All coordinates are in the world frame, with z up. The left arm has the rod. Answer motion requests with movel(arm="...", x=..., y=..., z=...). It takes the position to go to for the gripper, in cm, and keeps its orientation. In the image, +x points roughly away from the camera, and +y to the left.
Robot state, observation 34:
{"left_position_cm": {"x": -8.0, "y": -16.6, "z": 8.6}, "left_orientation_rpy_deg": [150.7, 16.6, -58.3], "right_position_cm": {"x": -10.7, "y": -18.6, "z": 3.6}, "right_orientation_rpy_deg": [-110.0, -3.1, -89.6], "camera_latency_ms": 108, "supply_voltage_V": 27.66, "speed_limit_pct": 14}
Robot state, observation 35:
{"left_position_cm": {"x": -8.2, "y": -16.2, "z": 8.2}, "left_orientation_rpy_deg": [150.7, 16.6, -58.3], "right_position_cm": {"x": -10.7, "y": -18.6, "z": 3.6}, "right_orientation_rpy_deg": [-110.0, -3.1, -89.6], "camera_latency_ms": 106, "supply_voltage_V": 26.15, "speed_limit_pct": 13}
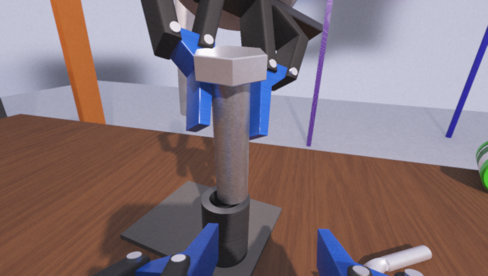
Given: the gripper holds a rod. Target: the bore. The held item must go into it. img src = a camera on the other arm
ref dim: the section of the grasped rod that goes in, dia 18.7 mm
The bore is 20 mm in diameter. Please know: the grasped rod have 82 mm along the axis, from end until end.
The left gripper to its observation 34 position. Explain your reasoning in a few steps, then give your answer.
Now at {"x": -8.2, "y": -16.2, "z": 8.2}
Move by {"x": 0.2, "y": -0.4, "z": 0.4}
x: -8.2 + 0.2 = -8.0
y: -16.2 - 0.4 = -16.6
z: 8.2 + 0.4 = 8.6
Answer: movel(arm="left", x=-8.0, y=-16.6, z=8.6)
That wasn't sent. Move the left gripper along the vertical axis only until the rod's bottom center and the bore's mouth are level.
movel(arm="left", x=-8.2, y=-16.2, z=7.9)
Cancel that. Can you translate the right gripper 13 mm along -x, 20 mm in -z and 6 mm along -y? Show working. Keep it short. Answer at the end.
Now at {"x": -10.7, "y": -18.6, "z": 3.6}
Move by {"x": -1.3, "y": -0.6, "z": -2.0}
x: -10.7 - 1.3 = -12.0
y: -18.6 - 0.6 = -19.2
z: 3.6 - 2.0 = 1.6
Answer: movel(arm="right", x=-12.0, y=-19.2, z=1.6)
